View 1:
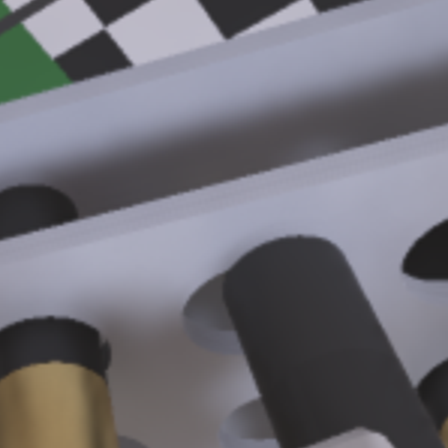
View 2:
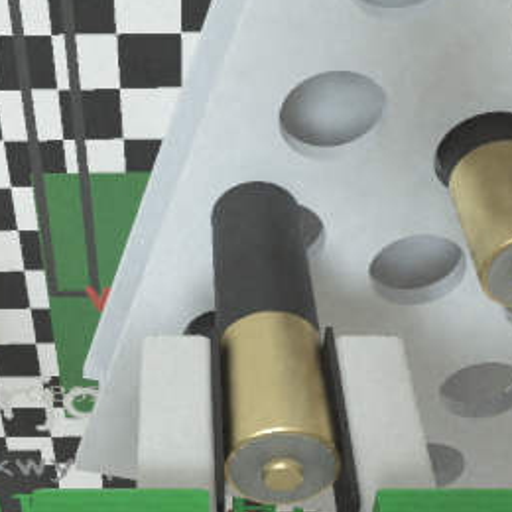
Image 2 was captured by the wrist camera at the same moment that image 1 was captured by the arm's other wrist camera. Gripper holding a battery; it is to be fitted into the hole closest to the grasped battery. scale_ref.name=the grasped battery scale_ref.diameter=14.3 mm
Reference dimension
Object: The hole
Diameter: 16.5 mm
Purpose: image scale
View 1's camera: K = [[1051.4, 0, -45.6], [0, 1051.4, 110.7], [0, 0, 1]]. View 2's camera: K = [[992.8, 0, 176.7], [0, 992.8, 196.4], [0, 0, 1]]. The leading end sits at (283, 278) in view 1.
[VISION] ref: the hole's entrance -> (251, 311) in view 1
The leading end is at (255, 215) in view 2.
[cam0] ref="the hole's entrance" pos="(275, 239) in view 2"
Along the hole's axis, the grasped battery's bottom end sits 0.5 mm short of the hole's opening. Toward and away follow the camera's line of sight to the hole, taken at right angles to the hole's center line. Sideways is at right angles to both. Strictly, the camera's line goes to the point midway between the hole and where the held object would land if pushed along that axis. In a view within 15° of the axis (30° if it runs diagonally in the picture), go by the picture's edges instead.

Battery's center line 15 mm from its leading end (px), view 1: (331, 385)
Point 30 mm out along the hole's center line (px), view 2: (292, 382)
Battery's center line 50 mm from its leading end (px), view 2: (282, 470)
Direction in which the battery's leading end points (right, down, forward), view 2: [0.00, -0.59, 0.80]
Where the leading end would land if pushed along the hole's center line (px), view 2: (255, 213)
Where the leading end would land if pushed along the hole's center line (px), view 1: (282, 275)
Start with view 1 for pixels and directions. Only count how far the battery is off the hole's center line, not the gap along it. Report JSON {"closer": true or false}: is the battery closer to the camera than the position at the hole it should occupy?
{"closer": true}
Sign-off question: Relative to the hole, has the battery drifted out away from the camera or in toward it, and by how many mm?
In toward the camera, 4.8 mm
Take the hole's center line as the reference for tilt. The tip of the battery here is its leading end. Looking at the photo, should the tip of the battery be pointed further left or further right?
It should be pointed further right.
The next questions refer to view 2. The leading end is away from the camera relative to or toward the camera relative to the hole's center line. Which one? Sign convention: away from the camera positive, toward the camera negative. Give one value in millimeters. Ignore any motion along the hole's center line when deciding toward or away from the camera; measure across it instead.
-6.0
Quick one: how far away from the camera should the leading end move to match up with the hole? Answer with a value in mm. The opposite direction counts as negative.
6.0
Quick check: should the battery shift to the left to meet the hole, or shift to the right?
It should shift to the right.
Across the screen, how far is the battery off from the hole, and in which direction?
2.9 mm to the left
